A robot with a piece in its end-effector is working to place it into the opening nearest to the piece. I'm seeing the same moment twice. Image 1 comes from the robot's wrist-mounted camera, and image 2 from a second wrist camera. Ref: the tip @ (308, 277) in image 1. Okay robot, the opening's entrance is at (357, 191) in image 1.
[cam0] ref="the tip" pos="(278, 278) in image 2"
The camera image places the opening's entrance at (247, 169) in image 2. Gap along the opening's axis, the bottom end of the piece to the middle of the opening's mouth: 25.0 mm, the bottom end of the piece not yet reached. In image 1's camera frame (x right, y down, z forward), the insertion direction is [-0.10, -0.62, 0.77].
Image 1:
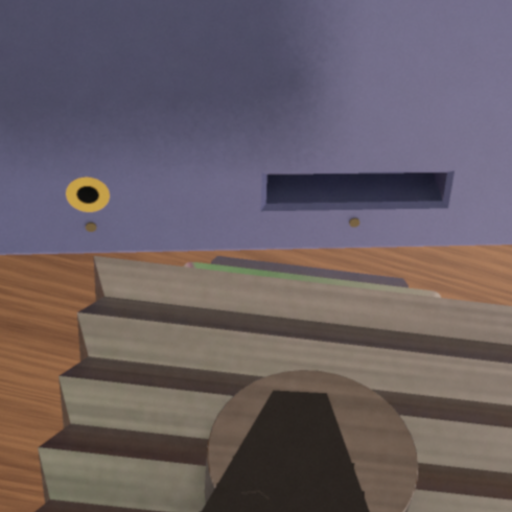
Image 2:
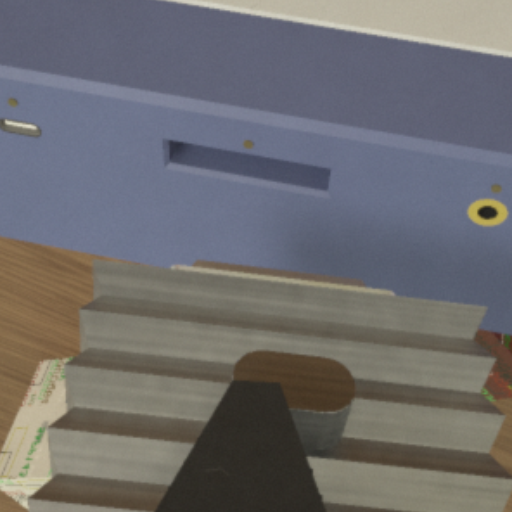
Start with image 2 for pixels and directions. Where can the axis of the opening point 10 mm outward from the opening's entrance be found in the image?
(236, 204)
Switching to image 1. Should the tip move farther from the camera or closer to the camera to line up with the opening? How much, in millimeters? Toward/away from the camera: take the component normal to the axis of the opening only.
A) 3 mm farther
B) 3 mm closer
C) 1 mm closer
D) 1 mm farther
A
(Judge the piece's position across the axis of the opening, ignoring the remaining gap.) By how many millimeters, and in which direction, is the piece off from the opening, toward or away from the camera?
3 mm toward the camera
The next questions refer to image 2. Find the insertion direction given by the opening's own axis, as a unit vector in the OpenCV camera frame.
[0.20, -0.76, 0.62]
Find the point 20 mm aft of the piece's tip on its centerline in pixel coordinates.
(273, 364)
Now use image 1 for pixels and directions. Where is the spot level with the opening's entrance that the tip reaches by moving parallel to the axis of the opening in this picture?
(295, 187)
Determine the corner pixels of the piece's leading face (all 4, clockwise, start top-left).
(217, 255), (403, 278), (398, 298), (215, 276)
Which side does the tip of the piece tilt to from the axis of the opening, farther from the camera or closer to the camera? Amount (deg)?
Closer, 4°
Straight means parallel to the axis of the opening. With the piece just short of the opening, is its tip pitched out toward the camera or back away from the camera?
Out toward the camera
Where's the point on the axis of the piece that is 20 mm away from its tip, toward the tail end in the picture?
(301, 375)
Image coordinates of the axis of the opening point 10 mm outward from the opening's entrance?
(365, 224)
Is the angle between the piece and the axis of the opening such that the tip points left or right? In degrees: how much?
Right, 10°
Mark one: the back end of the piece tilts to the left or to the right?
left
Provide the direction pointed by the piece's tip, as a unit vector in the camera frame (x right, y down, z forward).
[0.05, -0.70, 0.71]
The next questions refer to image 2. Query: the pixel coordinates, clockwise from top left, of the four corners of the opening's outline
(167, 143), (330, 172), (327, 194), (168, 165)
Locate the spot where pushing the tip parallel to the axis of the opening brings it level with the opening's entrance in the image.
(302, 182)
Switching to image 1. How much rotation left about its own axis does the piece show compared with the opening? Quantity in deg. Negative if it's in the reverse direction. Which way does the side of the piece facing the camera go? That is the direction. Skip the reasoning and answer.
-4
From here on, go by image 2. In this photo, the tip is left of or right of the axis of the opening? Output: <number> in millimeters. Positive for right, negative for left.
11
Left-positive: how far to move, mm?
11 mm
